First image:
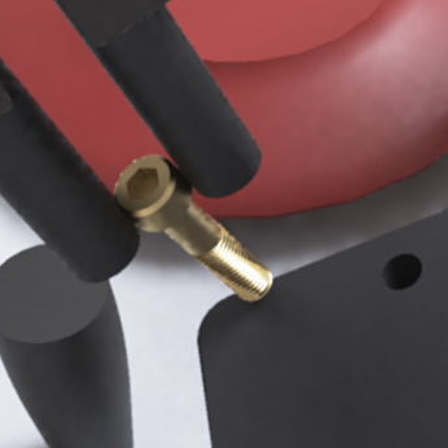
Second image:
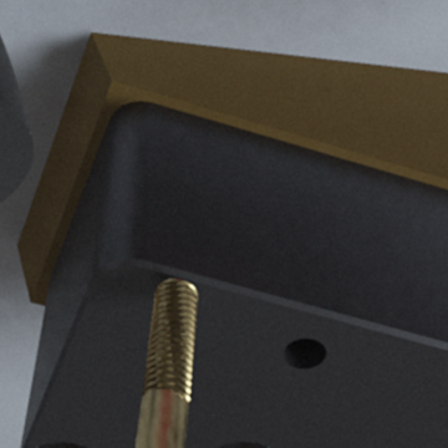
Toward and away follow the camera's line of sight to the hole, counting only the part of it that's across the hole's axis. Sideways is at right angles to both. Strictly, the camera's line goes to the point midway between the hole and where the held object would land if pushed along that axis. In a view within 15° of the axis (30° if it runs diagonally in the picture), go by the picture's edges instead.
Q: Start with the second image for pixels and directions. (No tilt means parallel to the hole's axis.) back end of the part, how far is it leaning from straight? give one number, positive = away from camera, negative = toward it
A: +5°
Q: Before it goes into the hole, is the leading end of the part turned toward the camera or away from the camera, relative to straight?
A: toward
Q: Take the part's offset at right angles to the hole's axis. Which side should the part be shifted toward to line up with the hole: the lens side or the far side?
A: the far side
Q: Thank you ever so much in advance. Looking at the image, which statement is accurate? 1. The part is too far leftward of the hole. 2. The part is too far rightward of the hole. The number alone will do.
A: 1
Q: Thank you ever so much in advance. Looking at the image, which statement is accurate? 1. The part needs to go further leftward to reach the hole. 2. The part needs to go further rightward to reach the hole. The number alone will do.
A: 2
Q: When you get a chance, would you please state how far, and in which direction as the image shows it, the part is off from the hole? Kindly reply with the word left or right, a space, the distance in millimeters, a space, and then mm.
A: left 17 mm
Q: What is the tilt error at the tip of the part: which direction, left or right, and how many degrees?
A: Right, 5°
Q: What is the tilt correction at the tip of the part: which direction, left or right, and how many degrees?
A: Left, 5°
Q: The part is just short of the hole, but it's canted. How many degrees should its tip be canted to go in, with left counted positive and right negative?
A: +5°
